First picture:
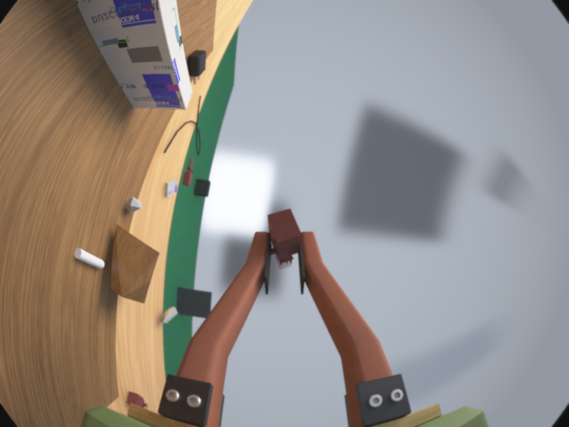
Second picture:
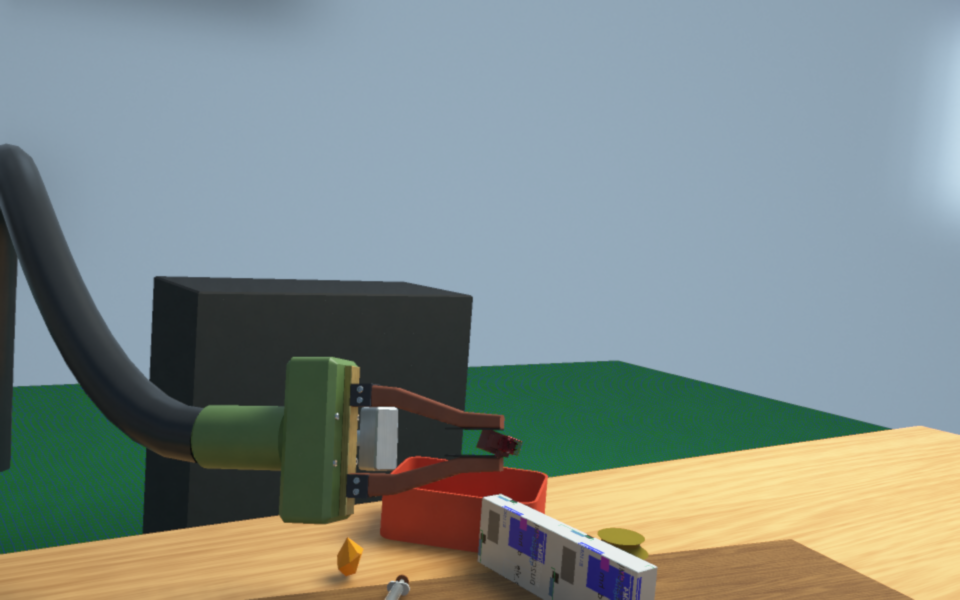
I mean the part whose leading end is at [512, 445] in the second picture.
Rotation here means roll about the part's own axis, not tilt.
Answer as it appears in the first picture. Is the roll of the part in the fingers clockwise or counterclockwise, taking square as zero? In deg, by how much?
counterclockwise, 19°
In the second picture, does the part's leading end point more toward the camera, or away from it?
toward
